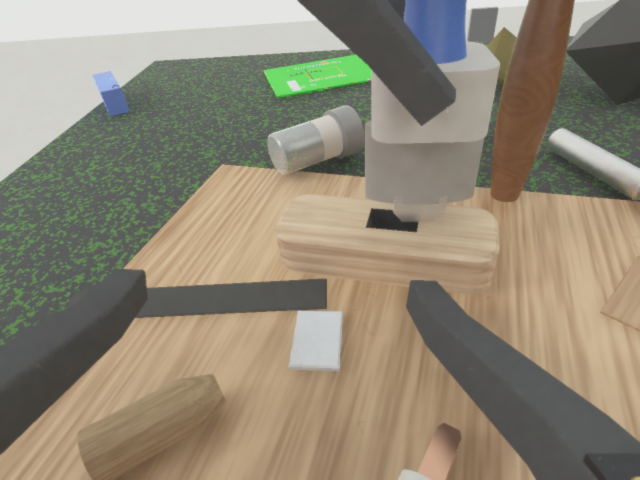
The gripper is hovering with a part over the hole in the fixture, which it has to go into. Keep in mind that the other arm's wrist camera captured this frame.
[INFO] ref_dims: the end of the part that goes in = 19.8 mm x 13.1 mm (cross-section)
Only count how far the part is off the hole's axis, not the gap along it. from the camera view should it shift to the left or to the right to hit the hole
to the left
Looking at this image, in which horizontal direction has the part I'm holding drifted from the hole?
To the right.
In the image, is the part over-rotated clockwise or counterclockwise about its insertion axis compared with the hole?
counterclockwise
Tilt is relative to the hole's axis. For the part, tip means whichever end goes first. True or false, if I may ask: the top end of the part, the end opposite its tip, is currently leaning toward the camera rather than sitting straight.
False
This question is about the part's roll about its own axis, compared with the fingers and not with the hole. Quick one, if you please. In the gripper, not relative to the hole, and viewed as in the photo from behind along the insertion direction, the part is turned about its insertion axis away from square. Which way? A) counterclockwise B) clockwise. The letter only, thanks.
A
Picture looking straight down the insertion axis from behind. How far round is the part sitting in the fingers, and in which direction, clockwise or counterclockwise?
10° counterclockwise
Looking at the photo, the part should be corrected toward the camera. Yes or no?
Yes
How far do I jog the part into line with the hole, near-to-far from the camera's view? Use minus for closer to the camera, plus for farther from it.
-1.9 mm
